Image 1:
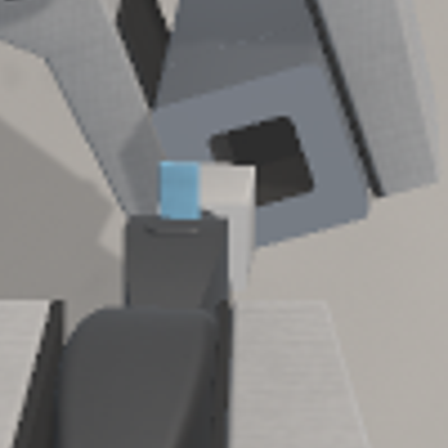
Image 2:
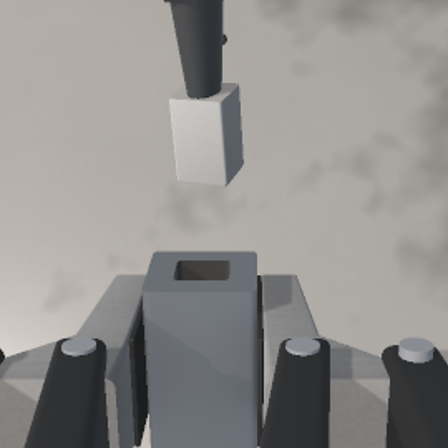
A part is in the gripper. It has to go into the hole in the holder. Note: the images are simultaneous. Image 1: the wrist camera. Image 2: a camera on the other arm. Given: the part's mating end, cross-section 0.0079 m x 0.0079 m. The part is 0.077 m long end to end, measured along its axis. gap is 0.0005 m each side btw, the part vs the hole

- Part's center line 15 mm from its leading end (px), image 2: [203, 75]
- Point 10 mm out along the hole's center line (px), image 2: [201, 211]
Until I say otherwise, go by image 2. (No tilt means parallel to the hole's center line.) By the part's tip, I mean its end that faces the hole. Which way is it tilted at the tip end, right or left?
right
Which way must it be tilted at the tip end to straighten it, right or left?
left
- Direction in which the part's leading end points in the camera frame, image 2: [0.05, 0.85, 0.52]
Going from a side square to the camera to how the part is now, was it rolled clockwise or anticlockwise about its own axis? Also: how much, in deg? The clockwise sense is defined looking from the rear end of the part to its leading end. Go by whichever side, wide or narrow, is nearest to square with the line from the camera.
23° clockwise
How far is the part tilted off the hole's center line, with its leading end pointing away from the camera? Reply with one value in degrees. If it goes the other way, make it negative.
9
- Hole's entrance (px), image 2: [202, 270]
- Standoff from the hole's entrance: 17.5 mm
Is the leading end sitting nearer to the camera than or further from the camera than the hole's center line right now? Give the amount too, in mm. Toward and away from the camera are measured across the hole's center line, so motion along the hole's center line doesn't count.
5.2 mm nearer
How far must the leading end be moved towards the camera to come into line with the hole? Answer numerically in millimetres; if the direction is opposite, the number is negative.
-5.2
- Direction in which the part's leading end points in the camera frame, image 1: [0.09, -0.34, 0.93]
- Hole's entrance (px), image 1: [261, 164]
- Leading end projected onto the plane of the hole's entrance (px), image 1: [226, 124]
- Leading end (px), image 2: [211, 173]
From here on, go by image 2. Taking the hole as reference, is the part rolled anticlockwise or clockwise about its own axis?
Clockwise
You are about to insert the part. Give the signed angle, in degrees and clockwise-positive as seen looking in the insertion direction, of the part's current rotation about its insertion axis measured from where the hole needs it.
+18°
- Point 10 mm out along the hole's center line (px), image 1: [256, 209]
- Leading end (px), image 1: [213, 204]
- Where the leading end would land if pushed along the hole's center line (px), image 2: [213, 282]
